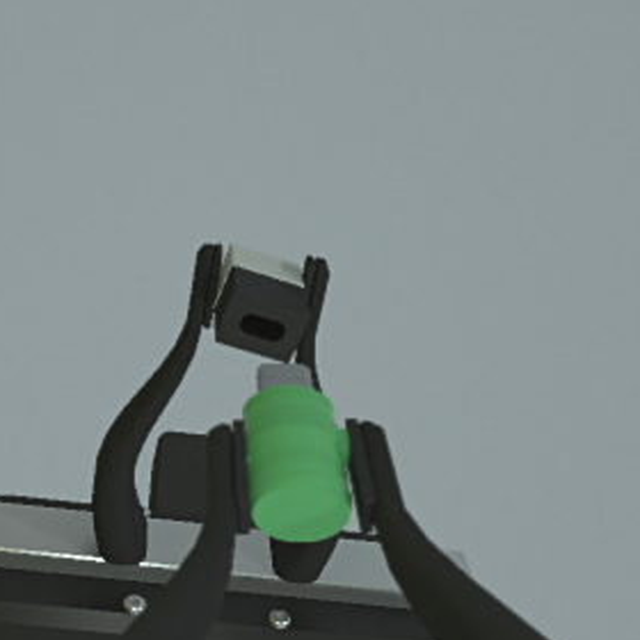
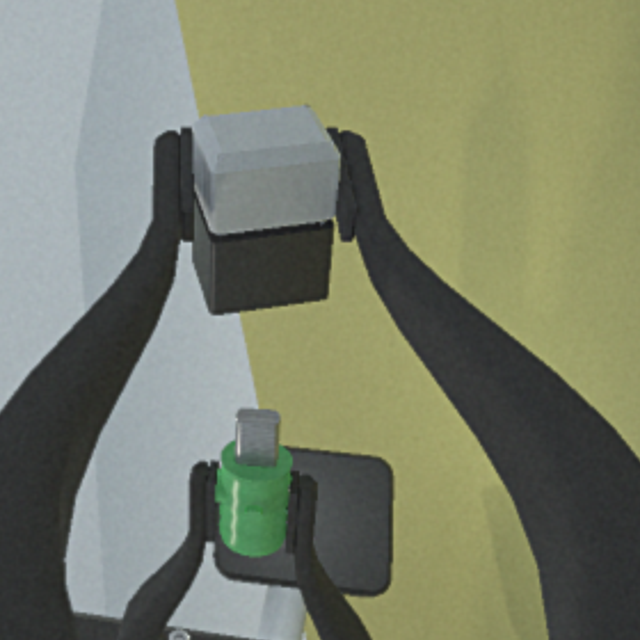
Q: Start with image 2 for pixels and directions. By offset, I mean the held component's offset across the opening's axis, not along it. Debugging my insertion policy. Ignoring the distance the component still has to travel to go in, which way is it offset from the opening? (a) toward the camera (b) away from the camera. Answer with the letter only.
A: b
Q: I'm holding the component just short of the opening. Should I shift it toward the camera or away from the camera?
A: I should shift it toward the camera.
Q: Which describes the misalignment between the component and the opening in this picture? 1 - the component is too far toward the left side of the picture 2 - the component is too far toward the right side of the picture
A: 2
